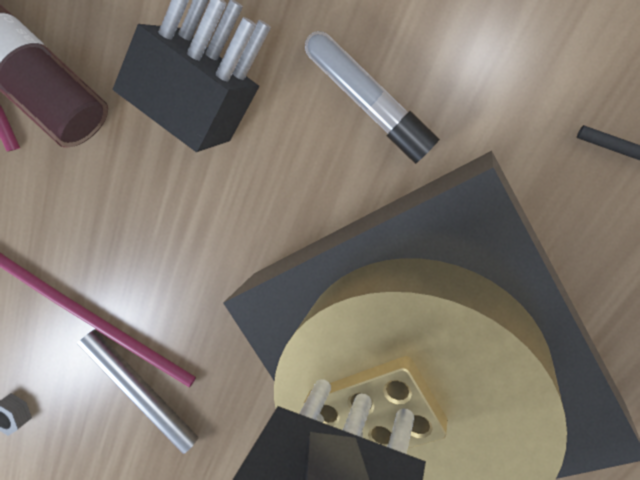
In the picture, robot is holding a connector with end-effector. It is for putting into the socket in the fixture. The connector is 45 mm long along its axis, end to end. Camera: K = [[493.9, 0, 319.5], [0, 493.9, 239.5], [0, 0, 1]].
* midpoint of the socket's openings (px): (371, 420)
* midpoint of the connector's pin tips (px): (359, 417)
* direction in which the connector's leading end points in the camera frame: [0.31, -0.32, 0.89]
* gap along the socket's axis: 0.002 m
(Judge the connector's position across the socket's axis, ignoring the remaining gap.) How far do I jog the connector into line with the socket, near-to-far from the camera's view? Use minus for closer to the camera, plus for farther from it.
+2 mm
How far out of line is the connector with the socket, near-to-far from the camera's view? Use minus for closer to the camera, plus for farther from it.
-2 mm
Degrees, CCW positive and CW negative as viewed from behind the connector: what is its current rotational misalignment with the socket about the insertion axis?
-42°
